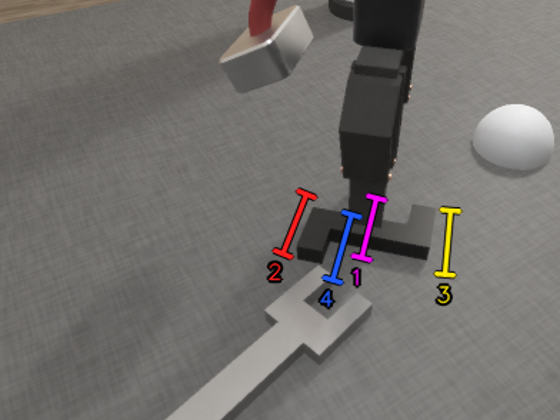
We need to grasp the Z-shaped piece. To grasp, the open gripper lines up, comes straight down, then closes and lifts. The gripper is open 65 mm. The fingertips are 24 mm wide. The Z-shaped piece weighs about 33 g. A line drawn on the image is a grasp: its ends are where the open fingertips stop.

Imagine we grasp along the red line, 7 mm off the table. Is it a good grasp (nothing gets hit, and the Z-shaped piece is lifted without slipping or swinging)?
No.
